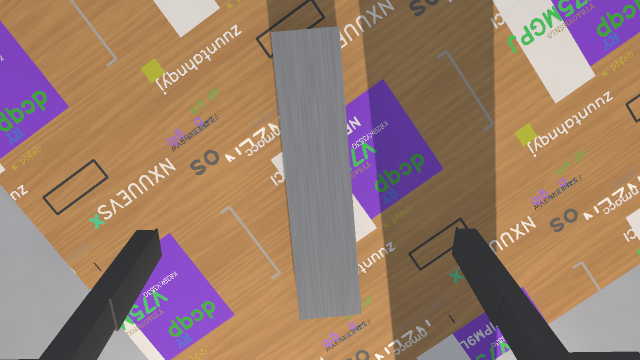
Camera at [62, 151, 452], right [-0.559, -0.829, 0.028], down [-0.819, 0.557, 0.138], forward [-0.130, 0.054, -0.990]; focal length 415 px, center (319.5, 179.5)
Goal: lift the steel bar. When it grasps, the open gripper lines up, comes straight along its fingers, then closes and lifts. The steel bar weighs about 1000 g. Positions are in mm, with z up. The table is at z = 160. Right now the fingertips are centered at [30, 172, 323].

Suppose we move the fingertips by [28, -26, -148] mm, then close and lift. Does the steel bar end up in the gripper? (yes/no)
no
